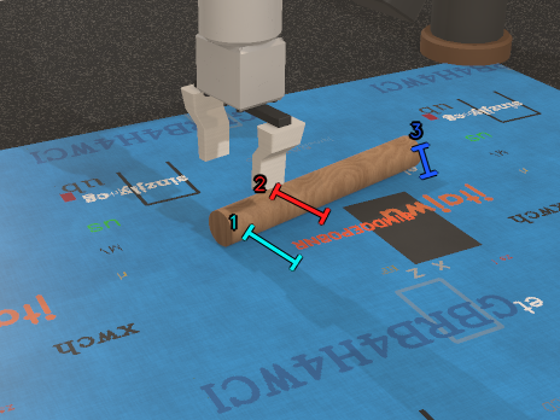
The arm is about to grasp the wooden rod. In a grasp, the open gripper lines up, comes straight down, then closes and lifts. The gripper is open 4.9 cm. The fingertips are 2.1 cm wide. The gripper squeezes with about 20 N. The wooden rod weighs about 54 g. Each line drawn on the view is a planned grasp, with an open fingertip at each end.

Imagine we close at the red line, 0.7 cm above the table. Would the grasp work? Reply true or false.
true
